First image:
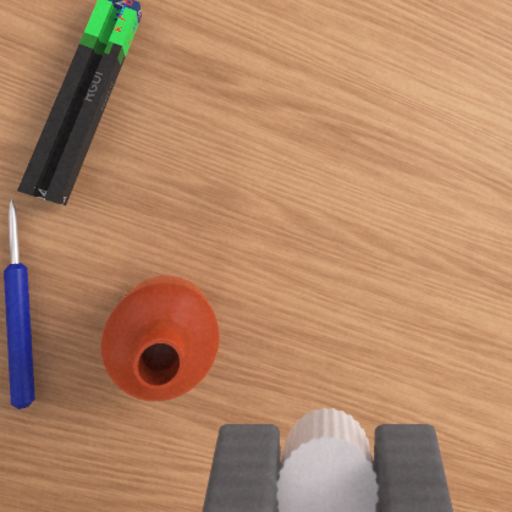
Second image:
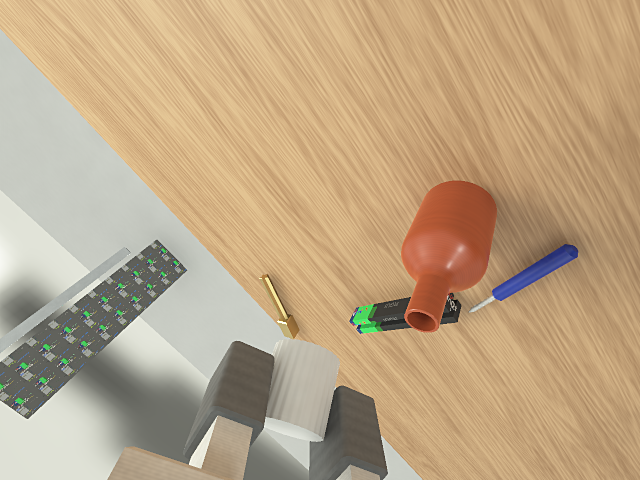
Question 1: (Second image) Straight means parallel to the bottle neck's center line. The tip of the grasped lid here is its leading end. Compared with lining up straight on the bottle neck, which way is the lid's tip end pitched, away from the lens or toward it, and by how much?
Toward the lens, 6°

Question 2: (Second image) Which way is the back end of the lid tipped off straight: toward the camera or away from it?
The back end is tipped away from the camera.

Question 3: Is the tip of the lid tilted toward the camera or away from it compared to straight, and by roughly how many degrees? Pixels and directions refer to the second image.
Toward the camera, 6°

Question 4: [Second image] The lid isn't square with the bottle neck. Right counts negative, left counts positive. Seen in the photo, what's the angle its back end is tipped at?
-13°

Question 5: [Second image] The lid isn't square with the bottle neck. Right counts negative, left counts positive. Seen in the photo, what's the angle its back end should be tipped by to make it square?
13°

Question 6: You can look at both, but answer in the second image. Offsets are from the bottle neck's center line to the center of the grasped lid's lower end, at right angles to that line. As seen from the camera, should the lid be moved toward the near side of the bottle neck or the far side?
far

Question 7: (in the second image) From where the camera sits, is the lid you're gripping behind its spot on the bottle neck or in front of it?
In front

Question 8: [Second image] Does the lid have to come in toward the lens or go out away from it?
out

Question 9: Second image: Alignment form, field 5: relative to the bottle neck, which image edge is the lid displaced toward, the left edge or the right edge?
Left edge
